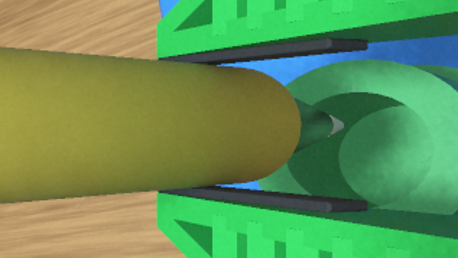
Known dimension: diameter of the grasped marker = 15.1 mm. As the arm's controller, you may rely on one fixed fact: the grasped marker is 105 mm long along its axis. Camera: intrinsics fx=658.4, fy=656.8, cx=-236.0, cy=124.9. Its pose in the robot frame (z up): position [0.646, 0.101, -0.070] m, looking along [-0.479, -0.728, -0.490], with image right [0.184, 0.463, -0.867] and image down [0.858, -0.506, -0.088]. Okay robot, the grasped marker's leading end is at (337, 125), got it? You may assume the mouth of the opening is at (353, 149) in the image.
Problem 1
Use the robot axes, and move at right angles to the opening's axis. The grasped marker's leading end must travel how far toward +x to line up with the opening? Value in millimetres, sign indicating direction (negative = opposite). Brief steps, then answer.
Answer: Move toward the bottom of the picture ≈ 3.2 mm, along [0.74, -0.67, 0.00]
Move further from the camera ≈ -2.1 mm, along [-0.67, -0.74, 0.00]
x: 3.2 × 0.74 + -2.1 × -0.67 = 3.8 mm
Answer: 3.8
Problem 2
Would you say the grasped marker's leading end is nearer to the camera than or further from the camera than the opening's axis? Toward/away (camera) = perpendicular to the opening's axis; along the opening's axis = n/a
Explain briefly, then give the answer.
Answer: Leading end at (337, 125), opening at (353, 149)
Gap along the axis ≈ 1.7 mm
Pushed straight in, it lands at (342, 126)
Its miss has a component of 17.3 px further from the camera
Scale that way ≈ 8.12 px/mm
Offset = 17.3 / 8.12 = 2.1 mm
Answer: further
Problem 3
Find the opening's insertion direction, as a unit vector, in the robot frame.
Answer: [0.00, 0.00, -1.00]
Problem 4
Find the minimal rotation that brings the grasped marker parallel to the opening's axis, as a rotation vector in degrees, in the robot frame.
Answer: [-2, -4, 0]
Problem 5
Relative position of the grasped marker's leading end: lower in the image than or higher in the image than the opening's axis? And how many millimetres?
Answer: 3.2 mm higher
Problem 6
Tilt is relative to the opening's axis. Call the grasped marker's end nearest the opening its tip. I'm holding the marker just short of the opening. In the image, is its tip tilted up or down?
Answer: Up
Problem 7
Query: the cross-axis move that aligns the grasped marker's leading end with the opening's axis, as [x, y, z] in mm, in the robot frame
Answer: [3.8, -0.6, 0.0]
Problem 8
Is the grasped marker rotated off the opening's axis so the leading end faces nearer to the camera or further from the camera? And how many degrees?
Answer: 1° further
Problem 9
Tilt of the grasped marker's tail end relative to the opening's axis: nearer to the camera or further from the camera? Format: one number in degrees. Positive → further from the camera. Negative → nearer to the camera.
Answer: -1
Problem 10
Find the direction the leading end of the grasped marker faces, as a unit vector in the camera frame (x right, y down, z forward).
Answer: [0.87, 0.00, 0.50]
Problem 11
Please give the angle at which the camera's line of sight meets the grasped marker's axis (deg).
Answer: 19
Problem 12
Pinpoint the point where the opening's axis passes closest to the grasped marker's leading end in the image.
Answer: (348, 149)
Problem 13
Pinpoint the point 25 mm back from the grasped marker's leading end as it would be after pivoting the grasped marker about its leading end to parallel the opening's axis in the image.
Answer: (256, 109)
